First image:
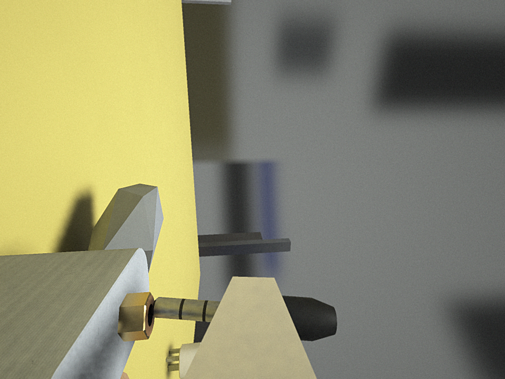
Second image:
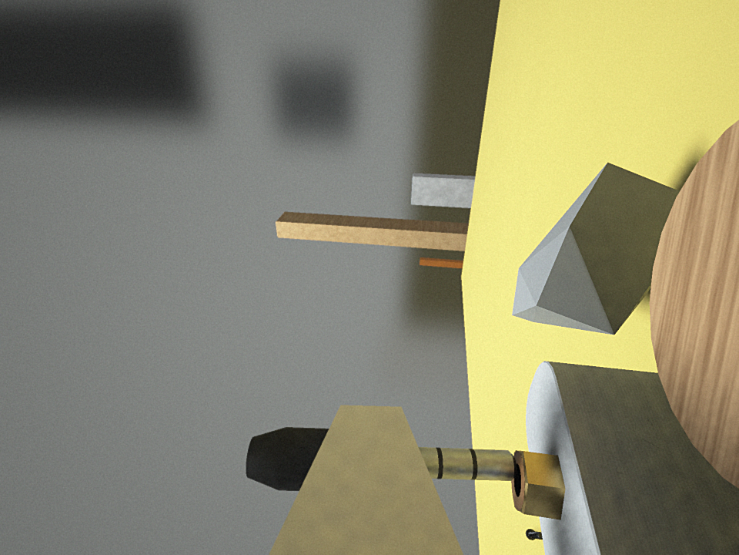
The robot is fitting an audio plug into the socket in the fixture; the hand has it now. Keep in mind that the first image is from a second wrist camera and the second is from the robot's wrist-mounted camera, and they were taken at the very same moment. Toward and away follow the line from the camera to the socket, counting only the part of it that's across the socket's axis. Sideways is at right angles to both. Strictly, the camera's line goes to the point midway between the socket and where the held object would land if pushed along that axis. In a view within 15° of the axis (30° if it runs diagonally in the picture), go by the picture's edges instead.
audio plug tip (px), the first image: [154, 306]
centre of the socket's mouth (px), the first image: [150, 315]
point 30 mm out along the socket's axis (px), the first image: [244, 307]
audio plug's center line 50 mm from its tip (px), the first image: [306, 318]
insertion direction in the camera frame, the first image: [-0.99, 0.03, -0.11]
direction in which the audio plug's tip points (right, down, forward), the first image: [-1.00, -0.07, 0.02]
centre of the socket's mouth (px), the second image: [517, 480]
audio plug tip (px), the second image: [513, 465]
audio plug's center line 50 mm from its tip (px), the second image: [290, 458]
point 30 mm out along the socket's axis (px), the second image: [381, 460]
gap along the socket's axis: 0.5 mm
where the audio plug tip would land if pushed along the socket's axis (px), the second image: [515, 465]
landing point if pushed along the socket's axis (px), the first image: [152, 307]

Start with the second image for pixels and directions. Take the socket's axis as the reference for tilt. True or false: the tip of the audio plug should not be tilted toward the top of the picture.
True

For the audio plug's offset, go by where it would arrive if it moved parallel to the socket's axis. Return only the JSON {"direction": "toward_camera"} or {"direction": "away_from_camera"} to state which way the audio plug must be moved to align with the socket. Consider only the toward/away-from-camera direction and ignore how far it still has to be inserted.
{"direction": "toward_camera"}

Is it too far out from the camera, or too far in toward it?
Too far out from the camera, 2.0 mm.

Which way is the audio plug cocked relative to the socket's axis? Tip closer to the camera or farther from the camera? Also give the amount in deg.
farther, 8 degrees

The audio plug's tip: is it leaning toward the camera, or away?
away

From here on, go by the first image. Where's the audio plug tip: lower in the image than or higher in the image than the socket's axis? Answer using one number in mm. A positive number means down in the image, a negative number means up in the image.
-2.3
